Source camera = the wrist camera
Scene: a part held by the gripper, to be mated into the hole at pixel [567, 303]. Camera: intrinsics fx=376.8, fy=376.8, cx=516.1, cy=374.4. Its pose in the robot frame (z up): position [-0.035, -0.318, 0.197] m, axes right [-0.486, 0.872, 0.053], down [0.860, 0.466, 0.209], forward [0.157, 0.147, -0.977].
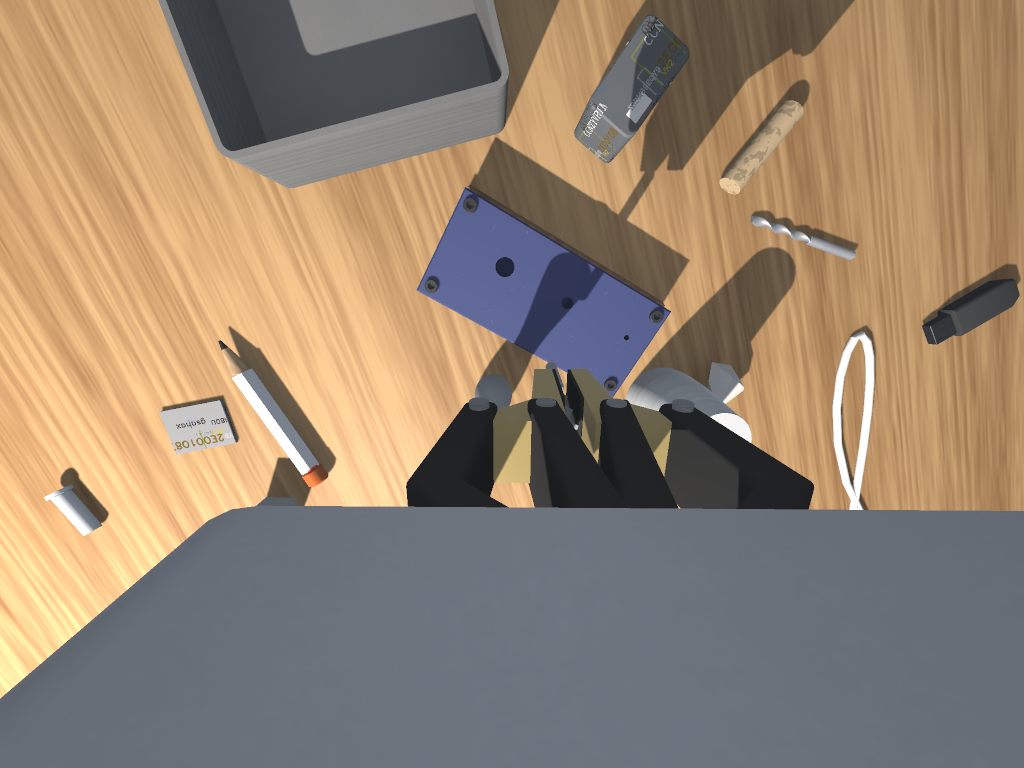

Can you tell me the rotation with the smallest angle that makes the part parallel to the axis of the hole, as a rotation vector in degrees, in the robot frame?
[0, 0, 0]
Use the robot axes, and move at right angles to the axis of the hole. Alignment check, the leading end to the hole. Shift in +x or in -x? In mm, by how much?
-x, 24.5 mm
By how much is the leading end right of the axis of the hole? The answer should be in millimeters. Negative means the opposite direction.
-9.6
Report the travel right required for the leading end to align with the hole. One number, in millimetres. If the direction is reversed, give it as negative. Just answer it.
9.6
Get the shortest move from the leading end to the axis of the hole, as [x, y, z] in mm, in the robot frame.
[-24.5, -2.8, 2.6]
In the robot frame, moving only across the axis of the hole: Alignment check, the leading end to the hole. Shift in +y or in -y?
-y
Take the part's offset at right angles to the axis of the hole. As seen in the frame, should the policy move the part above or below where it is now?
Above
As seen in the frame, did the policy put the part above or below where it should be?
Below
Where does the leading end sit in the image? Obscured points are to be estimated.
[550, 366]
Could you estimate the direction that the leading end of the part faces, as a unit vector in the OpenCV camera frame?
[0.00, -0.30, 0.95]
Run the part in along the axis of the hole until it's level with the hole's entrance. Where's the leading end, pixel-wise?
[545, 351]
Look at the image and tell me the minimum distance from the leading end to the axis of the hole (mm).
24.8 mm
